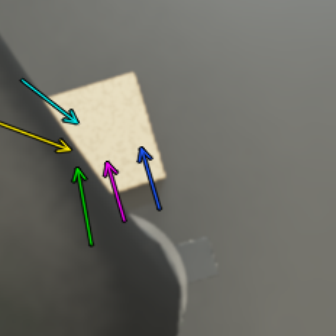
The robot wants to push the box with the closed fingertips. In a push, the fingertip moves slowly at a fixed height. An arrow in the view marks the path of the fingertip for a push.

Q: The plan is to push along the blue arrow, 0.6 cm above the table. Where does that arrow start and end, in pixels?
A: From (159, 208) to (141, 148)

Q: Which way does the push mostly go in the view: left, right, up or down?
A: up

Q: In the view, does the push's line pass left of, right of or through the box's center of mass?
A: Right of it

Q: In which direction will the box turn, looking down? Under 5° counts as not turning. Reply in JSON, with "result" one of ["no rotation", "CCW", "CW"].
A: {"result": "CCW"}
